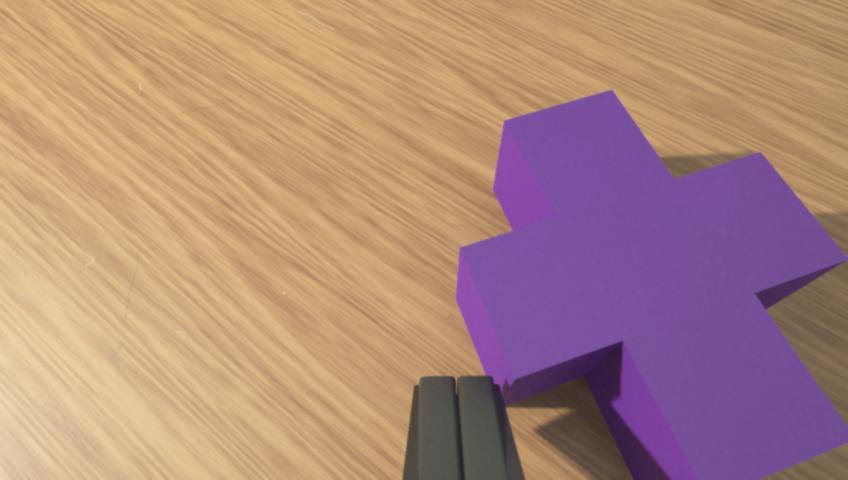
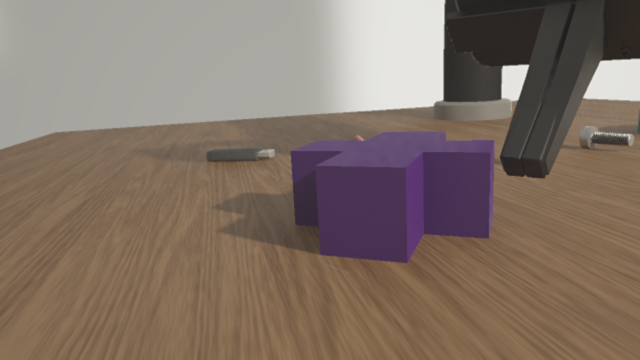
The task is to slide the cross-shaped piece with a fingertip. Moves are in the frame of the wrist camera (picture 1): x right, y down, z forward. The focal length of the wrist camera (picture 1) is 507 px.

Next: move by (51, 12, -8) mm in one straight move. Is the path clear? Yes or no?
No

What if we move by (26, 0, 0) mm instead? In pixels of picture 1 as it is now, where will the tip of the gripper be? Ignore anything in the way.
(581, 396)
